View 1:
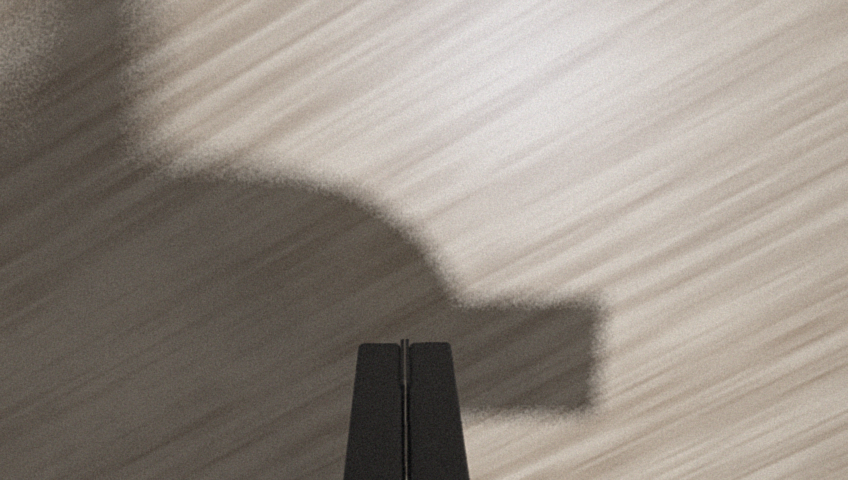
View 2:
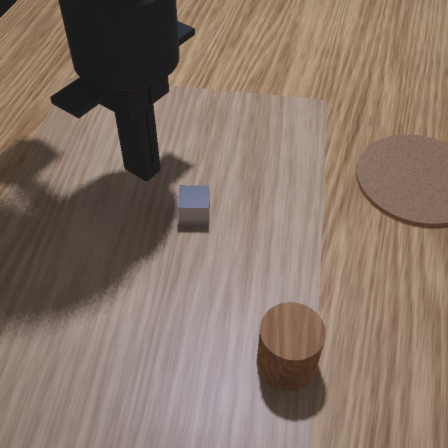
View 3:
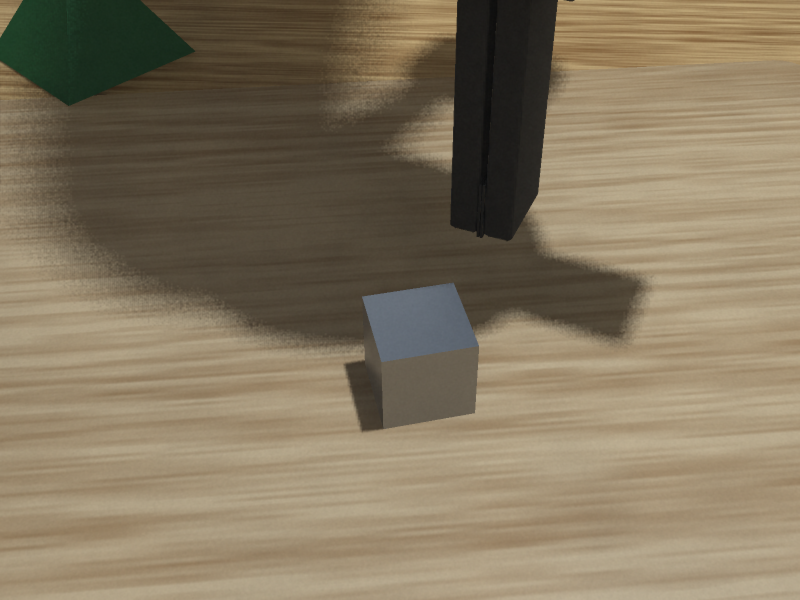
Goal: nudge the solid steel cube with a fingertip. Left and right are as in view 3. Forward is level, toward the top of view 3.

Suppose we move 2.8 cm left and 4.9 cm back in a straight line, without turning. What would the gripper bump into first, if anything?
The solid steel cube
